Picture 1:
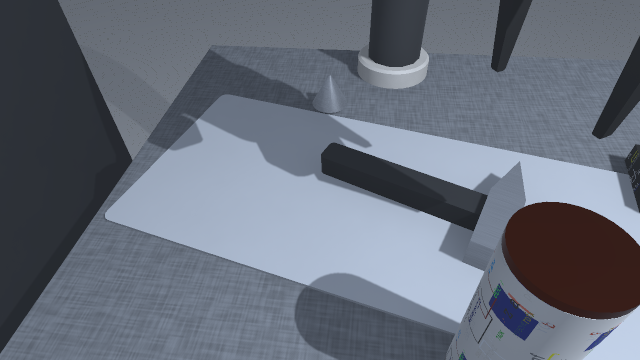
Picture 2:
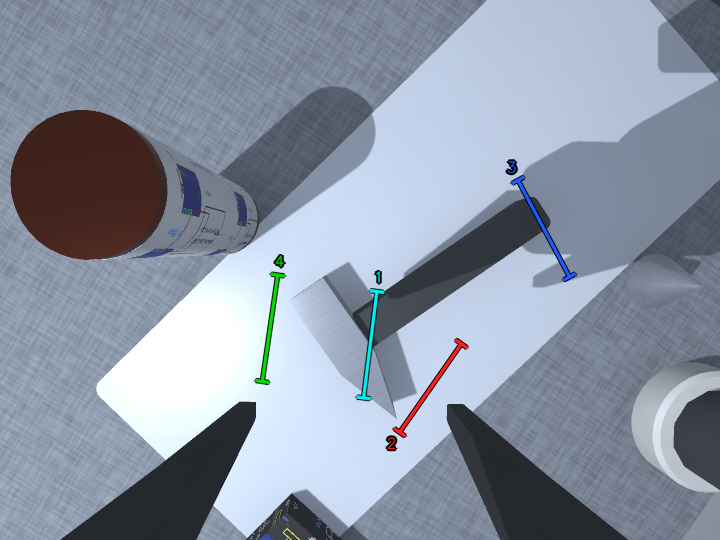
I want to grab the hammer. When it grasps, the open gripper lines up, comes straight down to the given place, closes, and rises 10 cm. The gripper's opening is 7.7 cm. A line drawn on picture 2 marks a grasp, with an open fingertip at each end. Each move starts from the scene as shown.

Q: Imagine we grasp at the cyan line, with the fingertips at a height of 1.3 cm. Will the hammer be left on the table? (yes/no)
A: yes

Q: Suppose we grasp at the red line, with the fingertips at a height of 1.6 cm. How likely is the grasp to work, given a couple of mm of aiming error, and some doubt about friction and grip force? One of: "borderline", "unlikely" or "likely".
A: unlikely
